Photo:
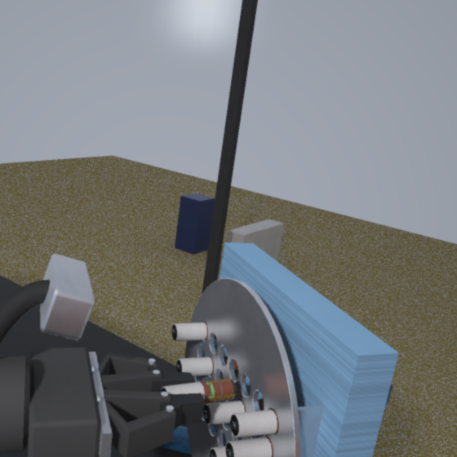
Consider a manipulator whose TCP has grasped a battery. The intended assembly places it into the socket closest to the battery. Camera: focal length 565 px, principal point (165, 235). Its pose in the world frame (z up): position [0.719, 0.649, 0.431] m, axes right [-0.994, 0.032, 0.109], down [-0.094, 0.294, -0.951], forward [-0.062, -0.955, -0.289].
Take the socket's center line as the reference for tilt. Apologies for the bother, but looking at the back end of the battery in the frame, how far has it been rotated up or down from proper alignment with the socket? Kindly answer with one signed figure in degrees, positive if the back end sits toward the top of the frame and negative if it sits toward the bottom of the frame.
-2.9°
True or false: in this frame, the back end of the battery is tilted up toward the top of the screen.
False
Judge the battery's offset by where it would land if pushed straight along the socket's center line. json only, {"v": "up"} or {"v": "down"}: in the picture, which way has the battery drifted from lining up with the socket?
{"v": "down"}
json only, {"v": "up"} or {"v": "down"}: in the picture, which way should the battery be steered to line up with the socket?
{"v": "up"}
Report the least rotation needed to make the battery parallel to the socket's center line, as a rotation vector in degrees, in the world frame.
[0, 0, -5]
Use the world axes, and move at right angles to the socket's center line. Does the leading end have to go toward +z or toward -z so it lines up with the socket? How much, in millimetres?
1 mm -z
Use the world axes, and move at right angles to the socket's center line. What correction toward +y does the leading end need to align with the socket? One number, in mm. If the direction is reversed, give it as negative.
-3
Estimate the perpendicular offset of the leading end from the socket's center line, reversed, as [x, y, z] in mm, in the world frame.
[0.8, -3.2, -0.7]
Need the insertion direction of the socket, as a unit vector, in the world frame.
[-0.97, -0.26, 0.00]
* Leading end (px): (231, 388)
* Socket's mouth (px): (245, 385)
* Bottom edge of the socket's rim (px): (246, 397)
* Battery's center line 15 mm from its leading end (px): (212, 391)
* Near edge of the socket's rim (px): (250, 385)
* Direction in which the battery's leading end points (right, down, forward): [0.93, -0.01, 0.38]
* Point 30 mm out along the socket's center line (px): (205, 388)
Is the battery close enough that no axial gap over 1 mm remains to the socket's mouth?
No
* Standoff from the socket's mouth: 12 mm
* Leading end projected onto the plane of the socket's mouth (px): (247, 387)
